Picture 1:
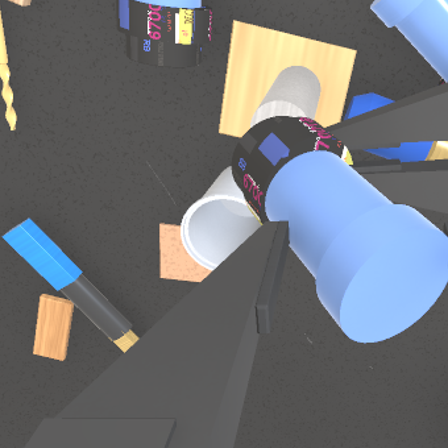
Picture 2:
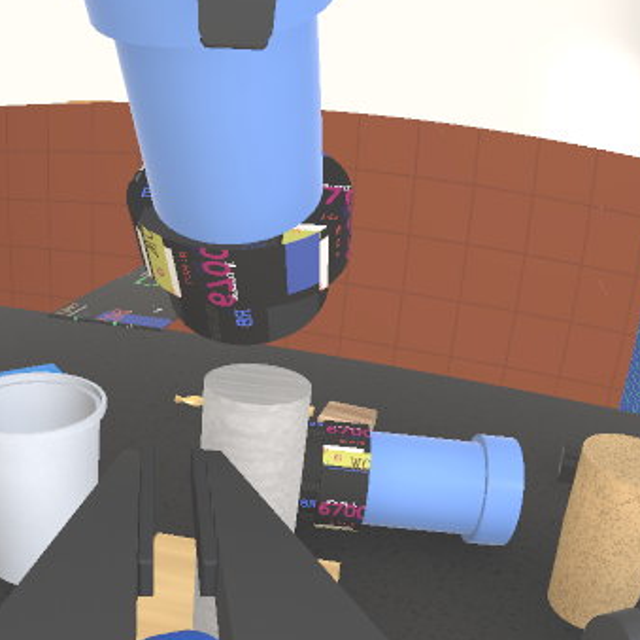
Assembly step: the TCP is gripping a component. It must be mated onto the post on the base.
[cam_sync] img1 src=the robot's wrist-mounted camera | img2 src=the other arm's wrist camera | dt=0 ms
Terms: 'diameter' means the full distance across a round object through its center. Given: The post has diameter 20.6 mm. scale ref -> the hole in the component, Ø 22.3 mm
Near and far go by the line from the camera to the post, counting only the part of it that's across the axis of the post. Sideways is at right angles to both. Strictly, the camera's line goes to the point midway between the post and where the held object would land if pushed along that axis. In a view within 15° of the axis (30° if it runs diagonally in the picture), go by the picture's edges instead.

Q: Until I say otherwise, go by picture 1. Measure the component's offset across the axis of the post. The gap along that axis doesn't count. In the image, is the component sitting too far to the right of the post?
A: Yes
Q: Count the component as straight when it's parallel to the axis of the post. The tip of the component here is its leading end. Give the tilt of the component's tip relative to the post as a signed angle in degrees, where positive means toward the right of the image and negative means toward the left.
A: -33.1°
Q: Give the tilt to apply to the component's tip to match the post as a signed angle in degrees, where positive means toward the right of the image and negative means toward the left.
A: +33.1°
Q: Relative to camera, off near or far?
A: Far
